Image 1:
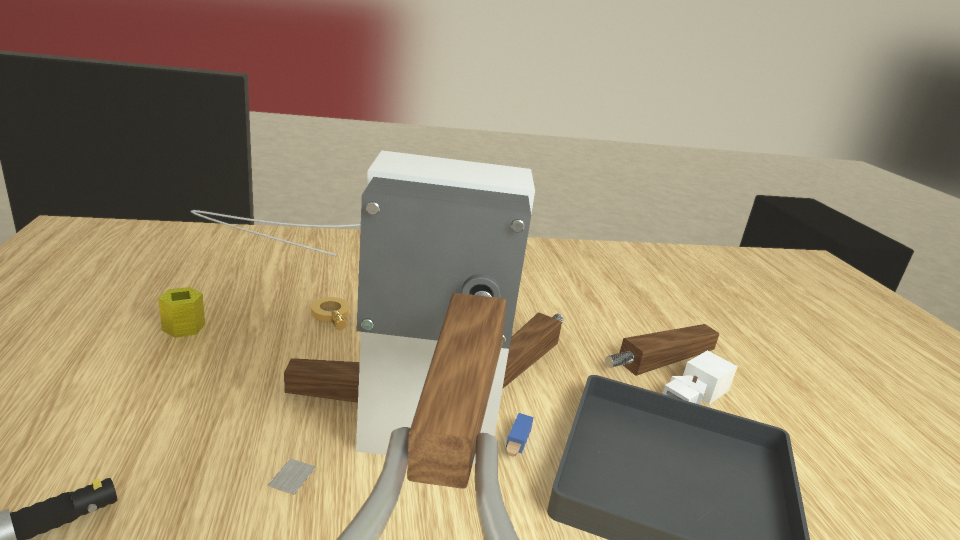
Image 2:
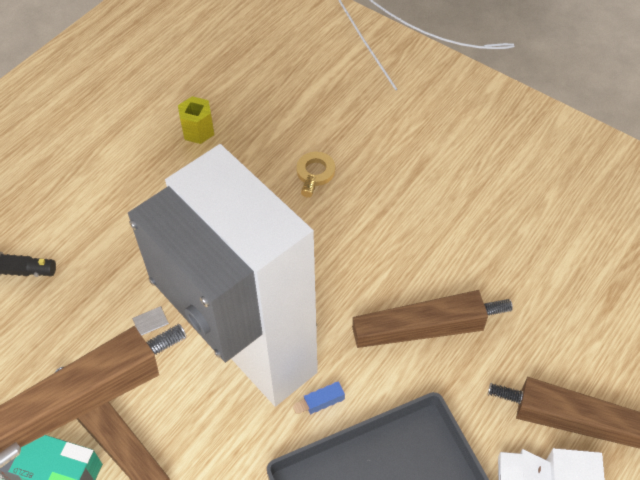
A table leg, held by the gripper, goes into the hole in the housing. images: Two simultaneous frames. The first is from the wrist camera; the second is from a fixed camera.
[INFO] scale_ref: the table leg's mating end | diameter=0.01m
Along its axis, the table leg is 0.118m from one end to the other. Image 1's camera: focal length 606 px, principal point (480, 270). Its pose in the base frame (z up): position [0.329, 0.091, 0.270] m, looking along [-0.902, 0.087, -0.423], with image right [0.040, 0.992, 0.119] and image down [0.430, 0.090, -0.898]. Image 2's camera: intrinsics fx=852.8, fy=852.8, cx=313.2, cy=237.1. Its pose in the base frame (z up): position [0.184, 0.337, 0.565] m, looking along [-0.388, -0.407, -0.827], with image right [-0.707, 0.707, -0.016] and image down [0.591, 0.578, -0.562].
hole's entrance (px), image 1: (480, 295)
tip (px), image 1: (482, 300)
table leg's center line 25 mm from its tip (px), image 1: (476, 322)
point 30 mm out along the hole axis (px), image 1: (479, 327)
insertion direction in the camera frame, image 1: [0.03, -0.42, 0.91]
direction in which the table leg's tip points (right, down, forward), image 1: [0.11, -0.34, 0.94]
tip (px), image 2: (182, 330)
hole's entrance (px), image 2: (194, 322)
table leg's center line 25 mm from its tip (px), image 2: (143, 352)
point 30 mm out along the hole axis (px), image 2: (151, 354)
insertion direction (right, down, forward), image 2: [0.75, -0.55, 0.36]
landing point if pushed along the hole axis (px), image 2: (194, 321)
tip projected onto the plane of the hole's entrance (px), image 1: (483, 292)

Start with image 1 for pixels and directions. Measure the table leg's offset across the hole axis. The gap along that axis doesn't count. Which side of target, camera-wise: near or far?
Near.

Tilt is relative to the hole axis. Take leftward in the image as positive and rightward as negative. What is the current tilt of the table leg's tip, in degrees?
-5°

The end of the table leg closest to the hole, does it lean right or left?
It leans right.

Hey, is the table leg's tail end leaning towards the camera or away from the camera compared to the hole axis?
towards

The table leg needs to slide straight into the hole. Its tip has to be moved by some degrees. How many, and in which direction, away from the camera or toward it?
5 degrees, toward the camera.

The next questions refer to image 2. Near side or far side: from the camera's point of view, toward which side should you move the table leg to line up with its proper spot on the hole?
Far side

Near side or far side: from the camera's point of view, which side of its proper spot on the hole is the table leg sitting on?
Near side
